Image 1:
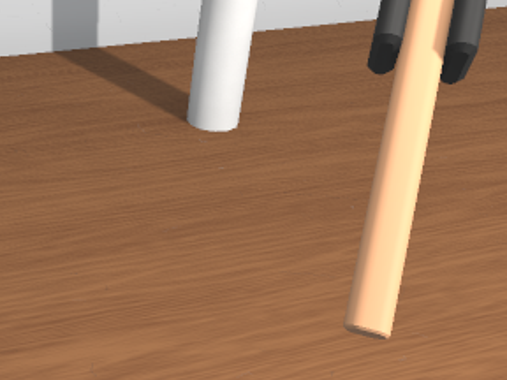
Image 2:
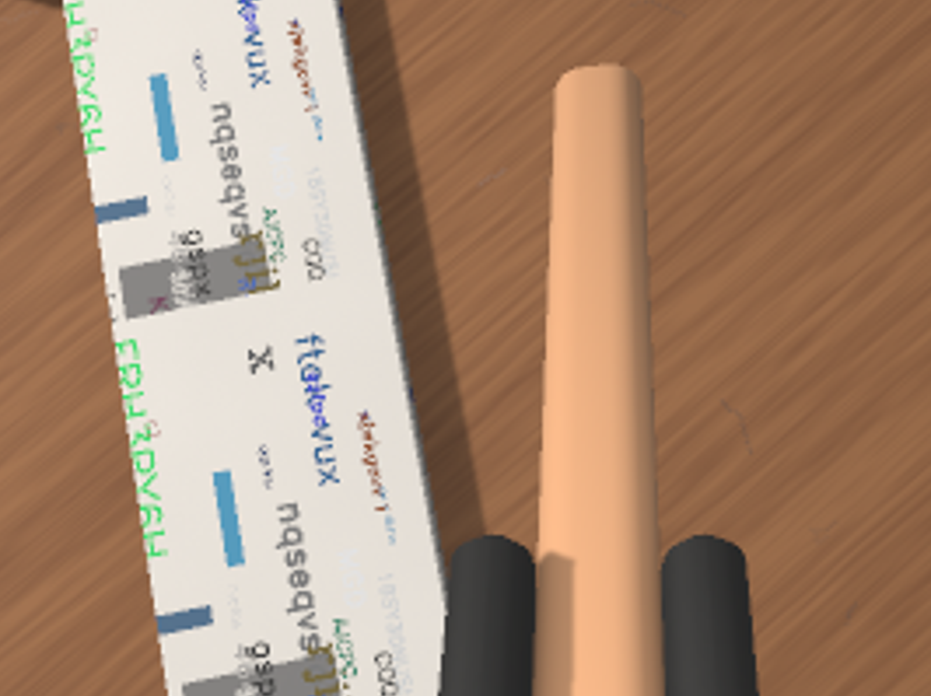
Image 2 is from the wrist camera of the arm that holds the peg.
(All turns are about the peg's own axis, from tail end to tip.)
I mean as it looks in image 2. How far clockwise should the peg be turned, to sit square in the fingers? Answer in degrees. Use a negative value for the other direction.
7
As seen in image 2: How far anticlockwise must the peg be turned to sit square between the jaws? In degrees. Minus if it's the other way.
-7
